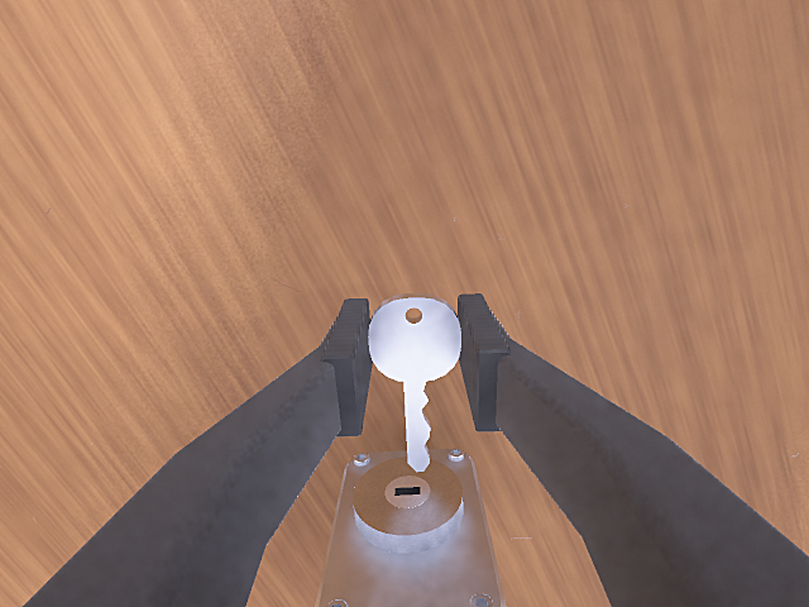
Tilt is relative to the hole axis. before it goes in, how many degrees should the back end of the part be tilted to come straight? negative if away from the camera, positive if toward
-4°

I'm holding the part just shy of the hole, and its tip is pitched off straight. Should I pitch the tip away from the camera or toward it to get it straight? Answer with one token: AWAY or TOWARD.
TOWARD

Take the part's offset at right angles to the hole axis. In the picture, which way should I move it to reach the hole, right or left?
left

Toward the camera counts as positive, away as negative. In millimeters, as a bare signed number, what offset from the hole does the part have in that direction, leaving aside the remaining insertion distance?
-2.7

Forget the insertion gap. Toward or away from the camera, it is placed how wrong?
Too far away from the camera

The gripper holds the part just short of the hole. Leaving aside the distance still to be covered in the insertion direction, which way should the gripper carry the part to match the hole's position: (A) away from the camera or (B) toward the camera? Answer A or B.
B
